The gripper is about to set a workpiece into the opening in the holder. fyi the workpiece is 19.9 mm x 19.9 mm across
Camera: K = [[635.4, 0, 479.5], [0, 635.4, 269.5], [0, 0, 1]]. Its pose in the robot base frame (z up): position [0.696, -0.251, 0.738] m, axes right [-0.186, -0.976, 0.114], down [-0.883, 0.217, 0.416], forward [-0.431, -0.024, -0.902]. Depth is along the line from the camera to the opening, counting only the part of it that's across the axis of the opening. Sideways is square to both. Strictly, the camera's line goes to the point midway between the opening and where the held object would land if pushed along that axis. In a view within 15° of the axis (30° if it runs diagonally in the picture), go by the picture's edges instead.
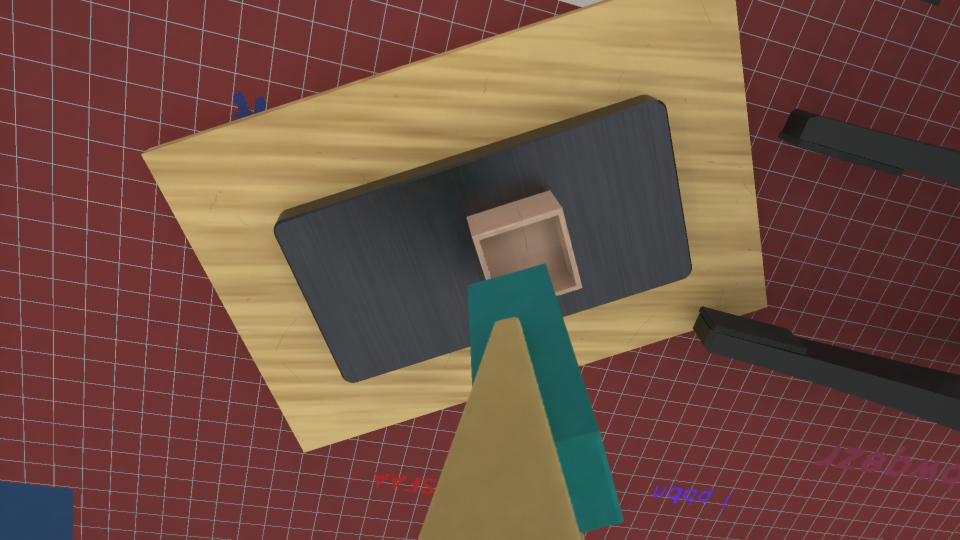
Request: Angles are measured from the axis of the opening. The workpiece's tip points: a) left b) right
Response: b
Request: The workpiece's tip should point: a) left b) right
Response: a
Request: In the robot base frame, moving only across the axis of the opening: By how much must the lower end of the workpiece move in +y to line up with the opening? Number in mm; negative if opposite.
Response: -6.0
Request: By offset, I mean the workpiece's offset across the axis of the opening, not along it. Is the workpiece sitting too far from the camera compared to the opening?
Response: Yes
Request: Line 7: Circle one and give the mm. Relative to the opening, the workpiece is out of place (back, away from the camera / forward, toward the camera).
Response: Back, away from the camera, 5.5 mm
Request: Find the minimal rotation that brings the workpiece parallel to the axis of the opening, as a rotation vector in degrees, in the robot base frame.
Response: [4, -1, 0]
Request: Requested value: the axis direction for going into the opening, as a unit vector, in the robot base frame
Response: [0.00, 0.00, -1.00]
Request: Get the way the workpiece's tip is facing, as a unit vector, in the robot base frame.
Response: [-0.02, -0.08, -1.00]
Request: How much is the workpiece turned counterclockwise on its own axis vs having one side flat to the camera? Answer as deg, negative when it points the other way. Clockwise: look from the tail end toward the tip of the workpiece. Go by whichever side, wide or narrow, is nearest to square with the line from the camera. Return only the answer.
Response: 6
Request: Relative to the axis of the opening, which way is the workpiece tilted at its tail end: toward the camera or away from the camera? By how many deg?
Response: Toward, 2°
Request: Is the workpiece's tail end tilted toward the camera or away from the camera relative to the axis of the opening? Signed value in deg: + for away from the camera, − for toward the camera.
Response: -2
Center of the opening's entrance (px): (529, 263)
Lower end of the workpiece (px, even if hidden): (516, 306)
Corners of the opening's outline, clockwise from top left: (478, 240), (558, 214), (576, 285), (501, 309)
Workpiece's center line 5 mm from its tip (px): (518, 316)
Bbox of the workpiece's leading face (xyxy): [471, 265, 559, 345]
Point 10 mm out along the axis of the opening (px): (536, 280)
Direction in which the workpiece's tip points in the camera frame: [-0.04, -0.42, 0.91]
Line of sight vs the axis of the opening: 27°
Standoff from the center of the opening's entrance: 9.2 mm
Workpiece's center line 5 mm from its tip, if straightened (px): (519, 316)
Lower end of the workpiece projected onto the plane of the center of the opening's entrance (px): (510, 290)
